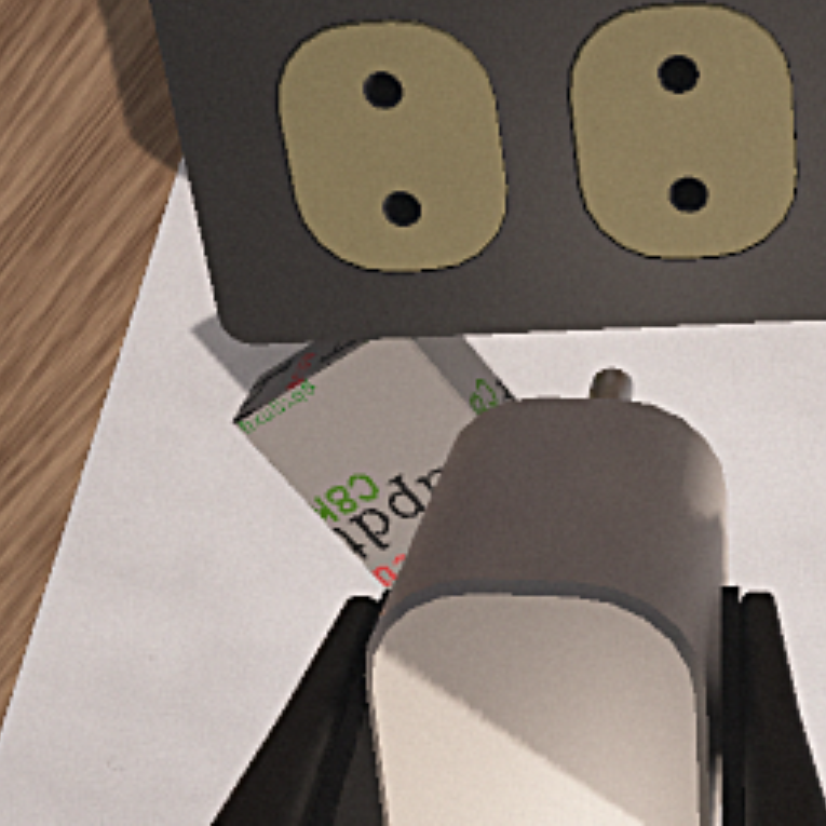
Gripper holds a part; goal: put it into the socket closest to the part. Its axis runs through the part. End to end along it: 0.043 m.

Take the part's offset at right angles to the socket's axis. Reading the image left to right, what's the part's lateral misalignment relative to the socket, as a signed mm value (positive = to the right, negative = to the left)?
-2.2 mm

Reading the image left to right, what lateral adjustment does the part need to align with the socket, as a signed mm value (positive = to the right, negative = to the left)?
+2.2 mm

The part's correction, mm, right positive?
2.2 mm

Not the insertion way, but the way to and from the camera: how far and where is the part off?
9.9 mm too far from the camera

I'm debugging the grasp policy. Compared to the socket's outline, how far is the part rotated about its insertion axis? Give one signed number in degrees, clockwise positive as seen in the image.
3°

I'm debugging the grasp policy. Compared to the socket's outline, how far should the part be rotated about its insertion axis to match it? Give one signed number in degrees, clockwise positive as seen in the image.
-3°

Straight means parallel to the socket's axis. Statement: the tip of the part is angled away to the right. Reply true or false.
true

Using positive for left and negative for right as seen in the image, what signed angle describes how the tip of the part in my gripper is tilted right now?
-2°
